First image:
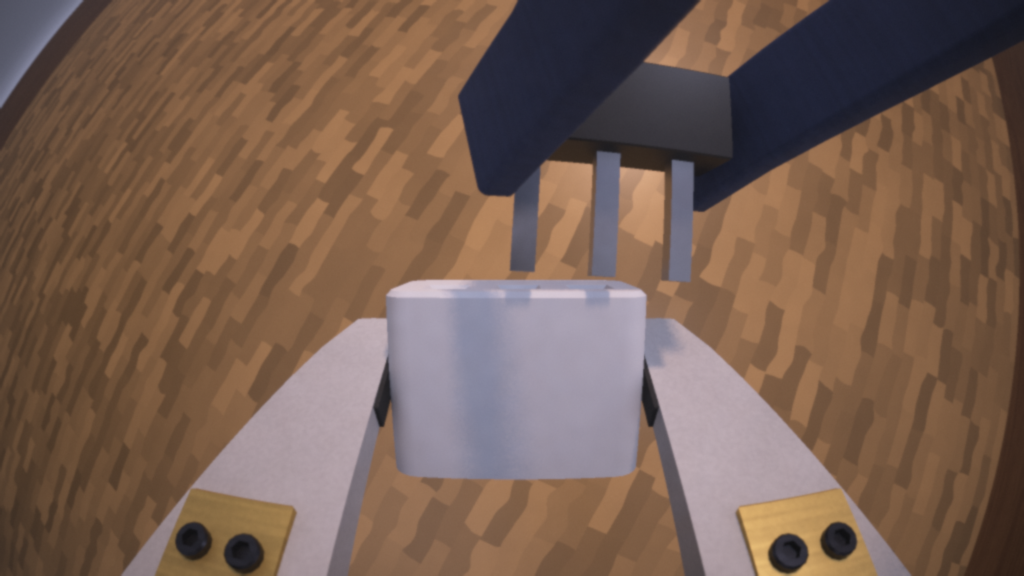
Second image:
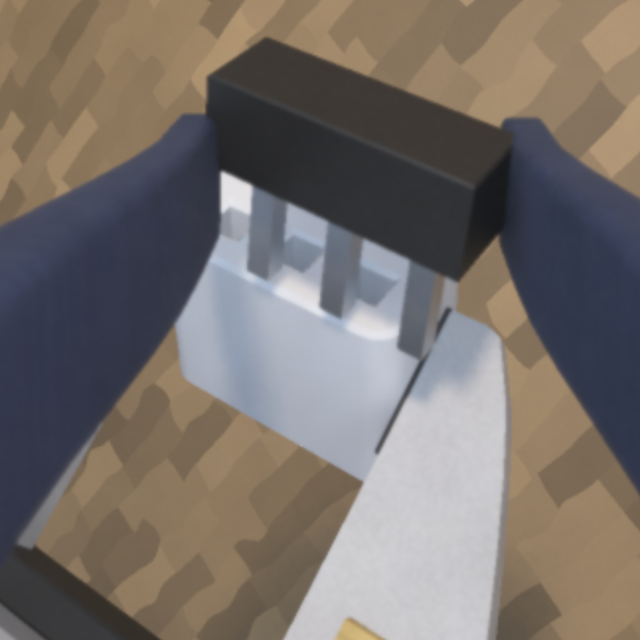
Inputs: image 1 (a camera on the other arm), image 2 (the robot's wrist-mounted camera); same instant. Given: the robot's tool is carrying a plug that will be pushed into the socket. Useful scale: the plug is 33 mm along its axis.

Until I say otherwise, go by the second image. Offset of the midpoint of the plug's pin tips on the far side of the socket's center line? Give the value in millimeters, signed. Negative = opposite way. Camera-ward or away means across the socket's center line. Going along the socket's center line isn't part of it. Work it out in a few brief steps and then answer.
The second image: leading end at (337, 306), socket at (297, 249)
The first image: leading end at (601, 276), socket at (518, 286)
Let g be the gap along the axis, d the offset away from the second image's camera, and s the offset to the right in the second image
s ≈ 5.3 mm
In the second image it looks -7.8 mm out along the axis: 0.74 g + 0.67 d - 0.01 s = -7.8
In the first image it looks 1.6 mm out along the axis: 1.0 g + 0.08 d + 0.06 s = 1.6
Solving: g = 2.4 mm, d = -14.2 mm
So: -14.2
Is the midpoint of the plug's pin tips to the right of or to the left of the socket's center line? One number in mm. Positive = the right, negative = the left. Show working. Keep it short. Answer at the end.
Leading end at (337, 306), socket at (297, 249)
Gap along the axis ≈ 2.4 mm
Pushed straight in, it lands at (337, 319)
Its miss has a component of 37.4 px to the right
Scale that way ≈ 7.04 px/mm
Offset = 37.4 / 7.04 = 5.3 mm
So: 5.3
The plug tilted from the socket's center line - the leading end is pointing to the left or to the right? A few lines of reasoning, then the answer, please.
Leading end at (337, 306)
30 mm back along its center line: (358, 122)
If it were straight, that would be at (333, 128)
The difference has a component of 25.1 px to the right
At about 8.19 px/mm, that's 25.1 / 8.19 = 3.1 mm
Its rear end leans asin(3.1 / 30) = 6° that way, so its leading end points to the left
So: left
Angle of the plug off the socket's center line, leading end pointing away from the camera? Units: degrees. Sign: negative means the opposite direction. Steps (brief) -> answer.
If it were straight, the plug would be seen about 45° from end-on
It's seen about 48° from end-on
Its rear end leans 48 - 45 = 3° further from the camera, so its leading end points nearer to the camera
So: -3
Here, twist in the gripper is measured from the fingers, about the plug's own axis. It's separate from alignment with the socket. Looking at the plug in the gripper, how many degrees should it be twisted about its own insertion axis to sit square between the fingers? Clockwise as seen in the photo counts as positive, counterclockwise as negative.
-30°
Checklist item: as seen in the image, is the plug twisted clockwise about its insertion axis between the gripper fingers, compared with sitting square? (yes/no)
Yes
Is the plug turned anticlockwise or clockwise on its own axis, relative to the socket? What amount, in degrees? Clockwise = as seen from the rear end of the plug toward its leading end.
anticlockwise, 1°
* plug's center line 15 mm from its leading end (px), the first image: (605, 178)
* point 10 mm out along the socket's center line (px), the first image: (518, 226)
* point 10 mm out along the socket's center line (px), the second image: (295, 196)
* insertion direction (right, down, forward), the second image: [0.06, 0.85, 0.52]
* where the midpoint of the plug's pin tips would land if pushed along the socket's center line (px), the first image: (600, 292)
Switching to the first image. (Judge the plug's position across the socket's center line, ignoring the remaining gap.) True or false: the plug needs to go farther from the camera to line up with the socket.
True
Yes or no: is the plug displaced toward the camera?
Yes
